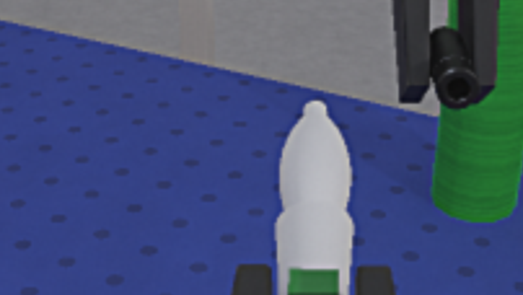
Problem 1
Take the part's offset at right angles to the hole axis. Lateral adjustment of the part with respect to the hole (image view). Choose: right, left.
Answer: Right
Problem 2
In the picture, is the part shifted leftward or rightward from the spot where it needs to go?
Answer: It's shifted leftward.
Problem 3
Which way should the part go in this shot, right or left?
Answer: It should go right.
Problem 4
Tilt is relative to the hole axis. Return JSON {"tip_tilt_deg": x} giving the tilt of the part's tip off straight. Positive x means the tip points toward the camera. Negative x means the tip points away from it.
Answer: {"tip_tilt_deg": 10}
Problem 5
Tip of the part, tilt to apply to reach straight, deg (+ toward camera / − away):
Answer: -10°
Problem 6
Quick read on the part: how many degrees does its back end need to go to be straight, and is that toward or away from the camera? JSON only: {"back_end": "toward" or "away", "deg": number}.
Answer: {"back_end": "toward", "deg": 10}
